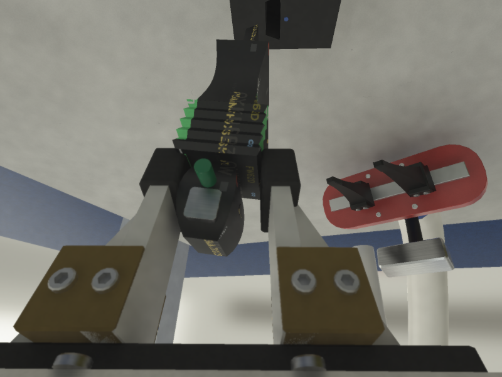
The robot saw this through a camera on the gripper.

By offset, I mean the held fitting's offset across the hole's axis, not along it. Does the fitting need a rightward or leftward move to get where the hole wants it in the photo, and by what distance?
Rightward, 8.6 mm

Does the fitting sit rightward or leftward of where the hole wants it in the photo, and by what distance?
Leftward, 8.6 mm

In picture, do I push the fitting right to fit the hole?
Yes

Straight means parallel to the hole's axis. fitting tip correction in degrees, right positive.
-5.2

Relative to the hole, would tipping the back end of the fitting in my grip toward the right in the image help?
Yes

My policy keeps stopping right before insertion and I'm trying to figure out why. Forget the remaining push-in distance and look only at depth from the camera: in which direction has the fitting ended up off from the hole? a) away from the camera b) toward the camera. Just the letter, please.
a

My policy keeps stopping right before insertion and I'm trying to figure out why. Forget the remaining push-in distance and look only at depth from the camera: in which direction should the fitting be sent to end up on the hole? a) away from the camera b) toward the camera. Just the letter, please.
b

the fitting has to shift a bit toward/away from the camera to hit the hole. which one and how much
toward, 1.7 mm
